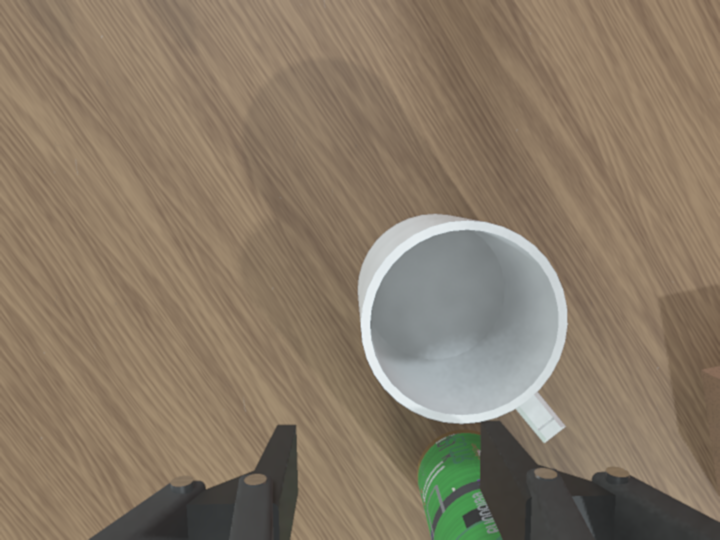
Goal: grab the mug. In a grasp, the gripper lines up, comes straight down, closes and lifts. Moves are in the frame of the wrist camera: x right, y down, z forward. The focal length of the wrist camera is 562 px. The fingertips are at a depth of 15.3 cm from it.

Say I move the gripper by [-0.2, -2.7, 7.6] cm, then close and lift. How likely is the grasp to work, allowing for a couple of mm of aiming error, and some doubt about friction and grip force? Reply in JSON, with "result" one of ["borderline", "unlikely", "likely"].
{"result": "borderline"}

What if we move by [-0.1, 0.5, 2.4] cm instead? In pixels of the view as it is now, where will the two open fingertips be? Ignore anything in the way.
[302, 448] and [459, 445]

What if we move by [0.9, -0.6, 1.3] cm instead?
[332, 424] and [500, 420]
